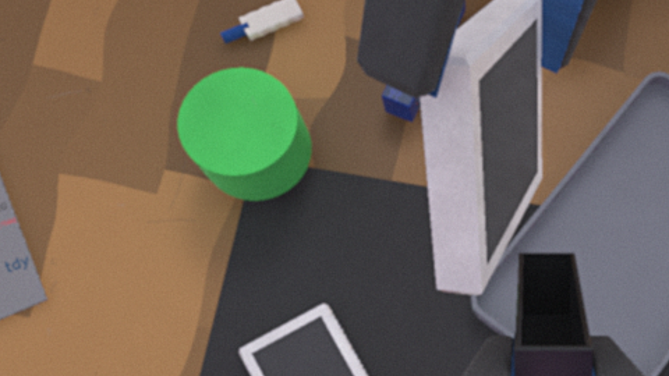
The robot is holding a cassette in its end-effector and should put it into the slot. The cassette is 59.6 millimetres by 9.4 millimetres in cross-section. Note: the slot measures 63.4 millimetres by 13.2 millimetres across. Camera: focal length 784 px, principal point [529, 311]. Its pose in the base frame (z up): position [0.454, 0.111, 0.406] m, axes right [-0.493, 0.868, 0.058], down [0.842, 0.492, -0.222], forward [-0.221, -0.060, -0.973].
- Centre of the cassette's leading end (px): [496, 231]
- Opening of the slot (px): [549, 292]
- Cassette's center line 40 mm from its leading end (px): [489, 58]
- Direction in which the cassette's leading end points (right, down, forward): [0.01, 0.84, 0.54]
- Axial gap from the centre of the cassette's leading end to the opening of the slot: 14.8 mm
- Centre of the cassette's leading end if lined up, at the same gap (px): [550, 232]
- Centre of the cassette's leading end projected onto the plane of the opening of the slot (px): [497, 290]
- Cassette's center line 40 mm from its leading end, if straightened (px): [493, 51]

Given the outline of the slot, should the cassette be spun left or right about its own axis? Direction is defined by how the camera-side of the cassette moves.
Right

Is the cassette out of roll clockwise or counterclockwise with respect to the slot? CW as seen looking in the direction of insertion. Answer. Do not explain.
Clockwise

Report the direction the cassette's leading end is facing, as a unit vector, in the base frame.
[0.58, 0.39, -0.71]

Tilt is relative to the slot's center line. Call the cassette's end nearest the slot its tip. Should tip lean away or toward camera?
toward

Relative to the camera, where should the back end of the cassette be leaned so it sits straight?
Away from the camera

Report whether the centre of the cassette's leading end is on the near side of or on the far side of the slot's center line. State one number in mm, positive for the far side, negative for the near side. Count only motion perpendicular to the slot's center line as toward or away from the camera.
1.6

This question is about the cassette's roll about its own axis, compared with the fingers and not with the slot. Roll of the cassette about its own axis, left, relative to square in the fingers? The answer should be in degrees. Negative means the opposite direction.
-10

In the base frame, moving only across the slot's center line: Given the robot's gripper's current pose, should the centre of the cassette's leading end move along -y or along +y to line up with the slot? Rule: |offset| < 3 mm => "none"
+y
